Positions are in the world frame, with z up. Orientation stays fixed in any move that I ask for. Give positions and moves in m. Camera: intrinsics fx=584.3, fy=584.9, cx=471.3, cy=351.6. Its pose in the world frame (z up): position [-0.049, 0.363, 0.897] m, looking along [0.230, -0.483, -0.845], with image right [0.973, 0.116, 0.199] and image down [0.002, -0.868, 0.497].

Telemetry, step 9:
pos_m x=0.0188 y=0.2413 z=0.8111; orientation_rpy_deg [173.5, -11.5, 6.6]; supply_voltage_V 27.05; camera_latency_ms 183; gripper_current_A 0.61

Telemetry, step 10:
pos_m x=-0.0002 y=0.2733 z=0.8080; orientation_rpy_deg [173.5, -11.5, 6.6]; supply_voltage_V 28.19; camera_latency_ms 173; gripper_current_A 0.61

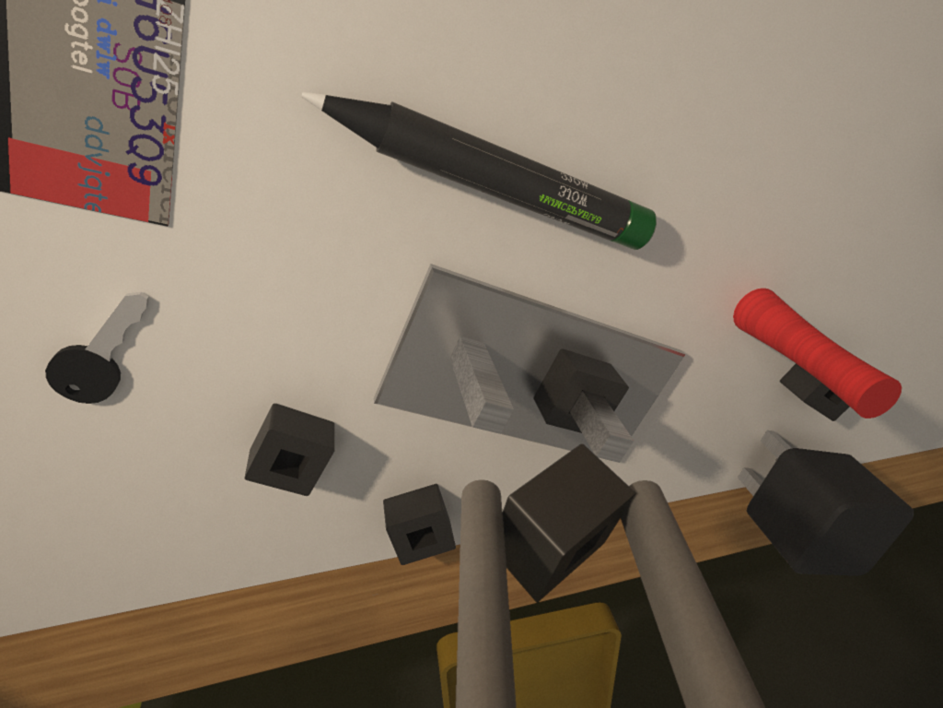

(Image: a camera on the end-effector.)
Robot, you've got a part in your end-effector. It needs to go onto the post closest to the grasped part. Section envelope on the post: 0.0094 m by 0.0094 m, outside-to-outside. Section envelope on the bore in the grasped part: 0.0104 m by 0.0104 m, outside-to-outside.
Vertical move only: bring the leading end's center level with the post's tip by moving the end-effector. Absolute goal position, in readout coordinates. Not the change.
x=-0.0002 y=0.2733 z=0.7662

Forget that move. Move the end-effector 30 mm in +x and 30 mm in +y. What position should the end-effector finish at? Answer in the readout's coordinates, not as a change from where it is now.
x=0.0298 y=0.3033 z=0.8080

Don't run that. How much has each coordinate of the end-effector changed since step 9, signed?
x=-0.0190 y=0.0320 z=-0.0031
